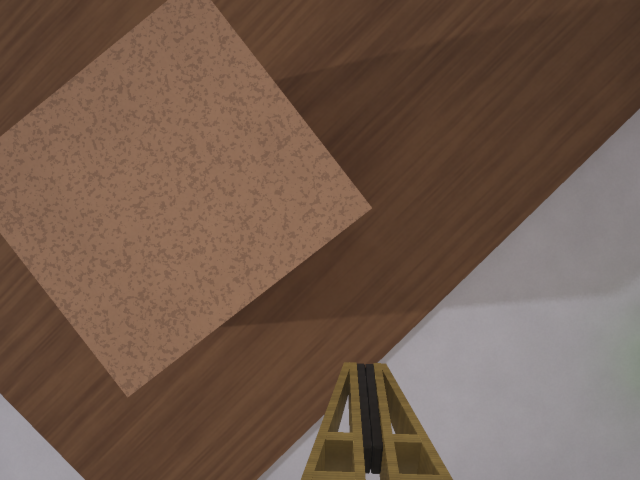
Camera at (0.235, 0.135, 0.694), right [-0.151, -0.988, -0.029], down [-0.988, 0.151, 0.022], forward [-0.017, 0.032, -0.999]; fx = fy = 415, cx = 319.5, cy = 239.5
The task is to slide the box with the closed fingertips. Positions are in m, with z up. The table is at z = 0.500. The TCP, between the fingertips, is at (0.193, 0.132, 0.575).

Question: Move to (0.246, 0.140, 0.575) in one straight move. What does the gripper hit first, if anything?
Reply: The box

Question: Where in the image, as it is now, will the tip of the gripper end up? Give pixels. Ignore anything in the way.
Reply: (307, 194)
